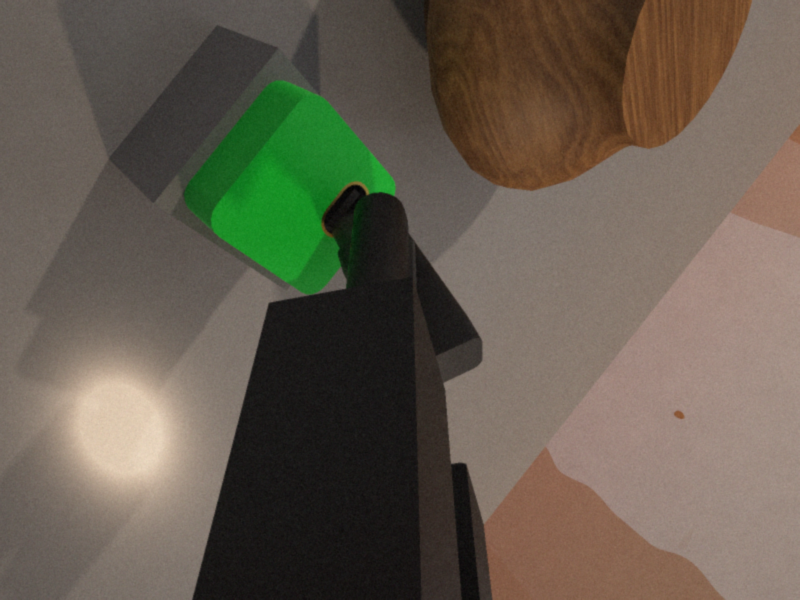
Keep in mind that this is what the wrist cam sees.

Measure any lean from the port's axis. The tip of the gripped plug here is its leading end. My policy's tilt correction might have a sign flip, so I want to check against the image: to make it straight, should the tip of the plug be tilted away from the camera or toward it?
The tip should be tilted toward the camera.
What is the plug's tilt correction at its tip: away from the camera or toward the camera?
The tip needs 4° toward the camera.
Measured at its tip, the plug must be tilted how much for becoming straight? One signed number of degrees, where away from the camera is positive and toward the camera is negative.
-4°
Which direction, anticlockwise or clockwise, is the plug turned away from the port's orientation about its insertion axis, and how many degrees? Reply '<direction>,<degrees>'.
clockwise,24
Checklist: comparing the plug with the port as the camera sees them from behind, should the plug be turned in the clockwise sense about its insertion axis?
No
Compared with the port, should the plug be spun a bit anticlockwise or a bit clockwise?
anticlockwise
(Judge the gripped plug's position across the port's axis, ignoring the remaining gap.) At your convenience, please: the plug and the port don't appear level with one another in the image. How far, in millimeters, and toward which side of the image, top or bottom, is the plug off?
Toward the bottom, 1.4 mm
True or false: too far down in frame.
True
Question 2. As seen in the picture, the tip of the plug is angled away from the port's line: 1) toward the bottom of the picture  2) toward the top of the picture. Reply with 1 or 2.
2
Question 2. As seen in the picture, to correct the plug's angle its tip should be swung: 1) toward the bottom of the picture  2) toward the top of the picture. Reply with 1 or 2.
1
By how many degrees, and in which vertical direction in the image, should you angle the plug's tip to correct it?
17° down
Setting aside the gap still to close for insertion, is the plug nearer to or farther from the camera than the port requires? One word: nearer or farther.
farther
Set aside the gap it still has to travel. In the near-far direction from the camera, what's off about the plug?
It's too far from the camera.
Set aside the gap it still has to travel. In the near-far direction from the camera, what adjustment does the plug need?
Move it nearer the camera.
